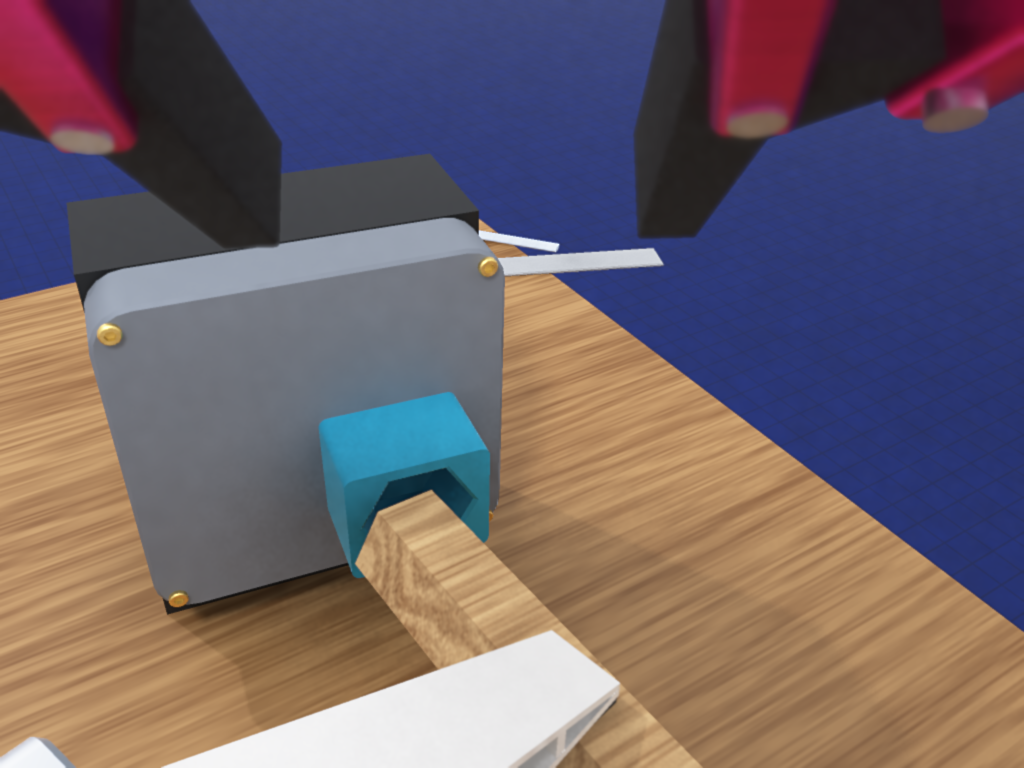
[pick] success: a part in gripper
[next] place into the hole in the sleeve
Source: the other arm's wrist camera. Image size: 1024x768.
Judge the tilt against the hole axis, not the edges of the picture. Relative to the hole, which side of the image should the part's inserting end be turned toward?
Right

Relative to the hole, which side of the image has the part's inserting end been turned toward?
Left

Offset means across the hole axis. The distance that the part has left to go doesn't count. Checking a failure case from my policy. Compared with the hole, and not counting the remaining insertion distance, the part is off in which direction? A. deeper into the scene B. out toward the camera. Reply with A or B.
B

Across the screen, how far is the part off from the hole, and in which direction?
5.7 mm to the left

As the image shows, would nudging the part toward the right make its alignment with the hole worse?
No

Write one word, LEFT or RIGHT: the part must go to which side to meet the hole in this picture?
RIGHT
